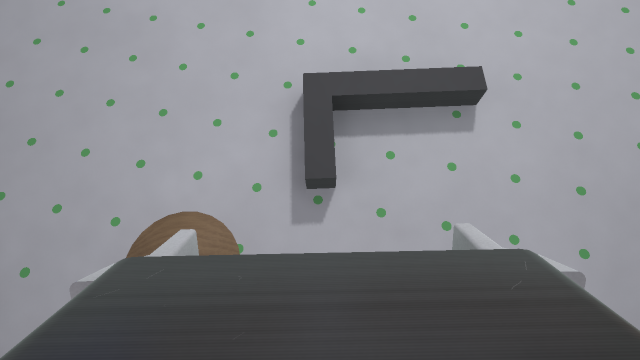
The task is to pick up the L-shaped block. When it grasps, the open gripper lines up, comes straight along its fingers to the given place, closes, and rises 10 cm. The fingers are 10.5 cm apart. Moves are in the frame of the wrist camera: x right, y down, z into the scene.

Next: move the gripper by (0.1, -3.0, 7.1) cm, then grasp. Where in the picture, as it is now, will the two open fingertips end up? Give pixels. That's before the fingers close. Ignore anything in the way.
(240, 176) and (410, 172)

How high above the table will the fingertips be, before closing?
1.2 cm

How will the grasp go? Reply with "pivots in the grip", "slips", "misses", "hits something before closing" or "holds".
holds
